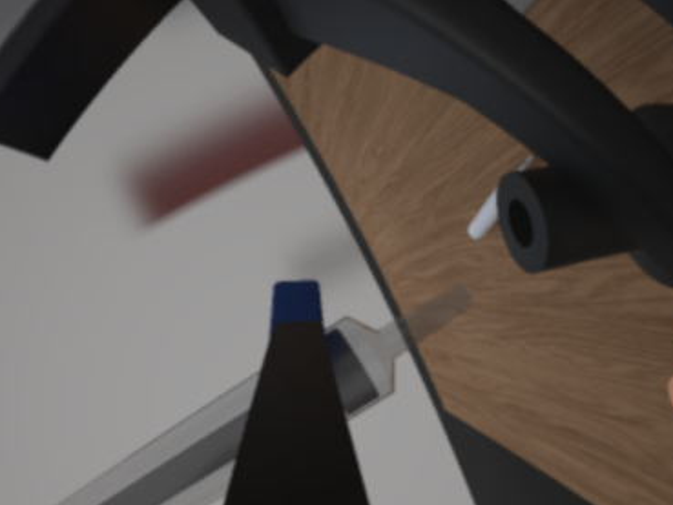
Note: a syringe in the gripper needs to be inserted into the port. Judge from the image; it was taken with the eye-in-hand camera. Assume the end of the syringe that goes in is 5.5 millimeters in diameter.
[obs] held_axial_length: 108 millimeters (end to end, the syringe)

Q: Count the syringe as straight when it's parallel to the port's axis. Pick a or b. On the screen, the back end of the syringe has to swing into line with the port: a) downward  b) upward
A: b
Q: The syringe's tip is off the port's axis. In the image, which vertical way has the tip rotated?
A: Up
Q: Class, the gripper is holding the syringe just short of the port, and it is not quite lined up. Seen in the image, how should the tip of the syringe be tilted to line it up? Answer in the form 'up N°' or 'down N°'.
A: down 16°
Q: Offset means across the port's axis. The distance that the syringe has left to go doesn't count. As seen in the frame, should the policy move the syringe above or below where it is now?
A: Above
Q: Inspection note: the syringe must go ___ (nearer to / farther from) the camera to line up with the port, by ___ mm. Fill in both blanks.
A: Nearer to, 25.9 mm
